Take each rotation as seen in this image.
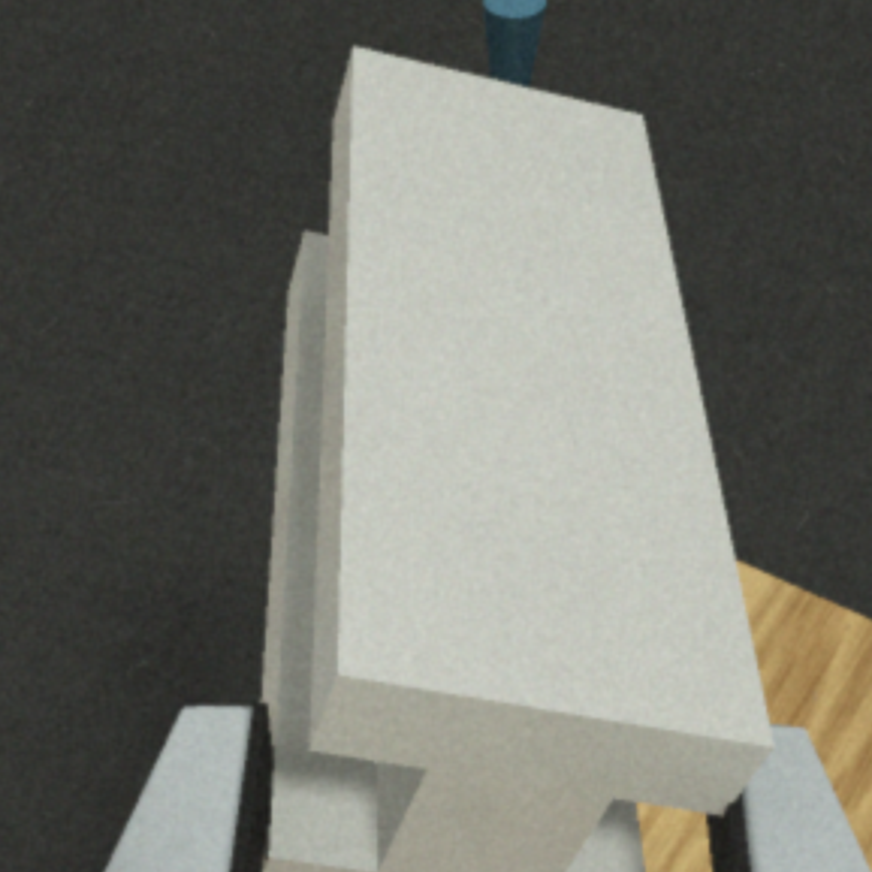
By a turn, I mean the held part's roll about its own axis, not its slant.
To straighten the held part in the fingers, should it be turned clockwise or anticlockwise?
Anticlockwise
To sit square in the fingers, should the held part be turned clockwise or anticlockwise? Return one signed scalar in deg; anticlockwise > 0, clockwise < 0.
16
